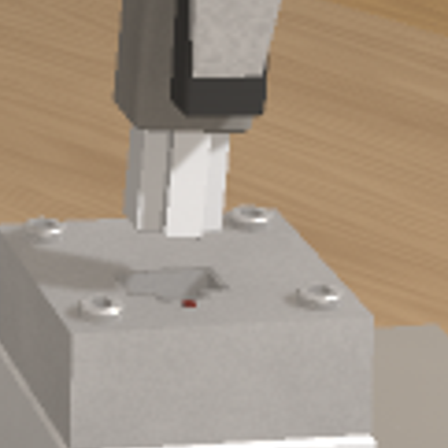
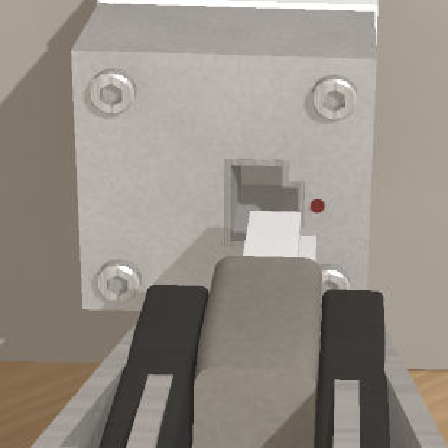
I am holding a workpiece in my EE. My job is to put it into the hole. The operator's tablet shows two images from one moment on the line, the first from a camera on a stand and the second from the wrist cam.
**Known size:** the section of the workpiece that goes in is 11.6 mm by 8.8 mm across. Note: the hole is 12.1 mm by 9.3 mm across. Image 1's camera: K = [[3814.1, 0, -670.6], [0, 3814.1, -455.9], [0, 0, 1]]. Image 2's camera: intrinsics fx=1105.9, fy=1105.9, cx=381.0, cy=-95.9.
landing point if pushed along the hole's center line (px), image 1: (170, 290)
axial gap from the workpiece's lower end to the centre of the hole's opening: 9.6 mm
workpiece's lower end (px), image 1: (171, 223)
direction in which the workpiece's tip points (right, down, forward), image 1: [-0.05, 0.98, 0.18]
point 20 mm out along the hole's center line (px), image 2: (242, 294)
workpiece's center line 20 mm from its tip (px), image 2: (264, 342)
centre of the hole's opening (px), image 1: (170, 281)
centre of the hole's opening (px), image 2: (256, 203)
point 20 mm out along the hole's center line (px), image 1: (171, 141)
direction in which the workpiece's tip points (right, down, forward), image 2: [-0.04, -0.22, 0.98]
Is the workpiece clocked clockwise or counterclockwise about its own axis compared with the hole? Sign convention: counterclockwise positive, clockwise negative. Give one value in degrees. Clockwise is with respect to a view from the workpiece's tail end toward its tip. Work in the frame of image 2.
-1
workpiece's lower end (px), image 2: (274, 250)
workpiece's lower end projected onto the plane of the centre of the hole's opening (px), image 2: (279, 210)
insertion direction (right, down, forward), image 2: [-0.02, -0.29, 0.96]
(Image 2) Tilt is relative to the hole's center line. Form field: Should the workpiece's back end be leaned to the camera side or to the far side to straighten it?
The back end should be leaned 5° to the far side.
